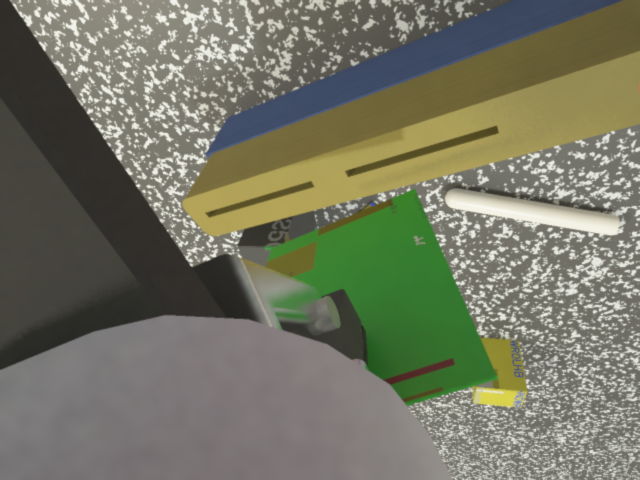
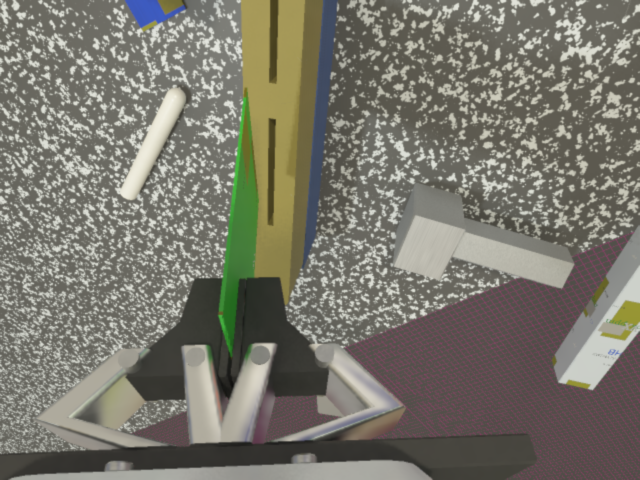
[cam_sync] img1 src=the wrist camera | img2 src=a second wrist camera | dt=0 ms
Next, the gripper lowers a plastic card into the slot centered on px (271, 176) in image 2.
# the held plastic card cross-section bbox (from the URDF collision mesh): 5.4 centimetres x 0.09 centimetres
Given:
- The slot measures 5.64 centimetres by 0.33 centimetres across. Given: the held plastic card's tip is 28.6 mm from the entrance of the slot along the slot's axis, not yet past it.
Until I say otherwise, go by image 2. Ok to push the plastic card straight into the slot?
Not yet. Tilt the plastic card's back end 14° left and 16° toward the top of the picture, pivoting on its leading end. Move the plastic card 3.0 mm left and 25.7 mm toward the bottom of the picture. Then guide it straight in.
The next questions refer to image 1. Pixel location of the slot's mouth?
(416,153)
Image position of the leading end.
(340,220)
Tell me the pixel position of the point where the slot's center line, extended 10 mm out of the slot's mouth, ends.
(415,169)
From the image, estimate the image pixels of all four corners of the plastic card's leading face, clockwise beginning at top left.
(274,246), (410,189), (411,192), (276,248)
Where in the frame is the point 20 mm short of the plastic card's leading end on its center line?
(339,246)
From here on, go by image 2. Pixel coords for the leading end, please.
(252,150)
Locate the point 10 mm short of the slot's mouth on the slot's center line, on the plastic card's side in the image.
(264,186)
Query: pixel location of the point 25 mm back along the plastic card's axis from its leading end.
(248,197)
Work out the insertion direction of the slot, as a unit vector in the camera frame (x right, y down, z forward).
[0.20, -0.57, 0.80]
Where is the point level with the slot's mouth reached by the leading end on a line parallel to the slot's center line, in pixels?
(274,124)
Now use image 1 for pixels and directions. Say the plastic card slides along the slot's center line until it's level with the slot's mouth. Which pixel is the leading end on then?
(350,170)
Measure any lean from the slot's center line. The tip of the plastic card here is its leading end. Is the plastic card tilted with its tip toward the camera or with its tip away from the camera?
It's tilted 20° with its tip away from the camera.
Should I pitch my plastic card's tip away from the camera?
No.
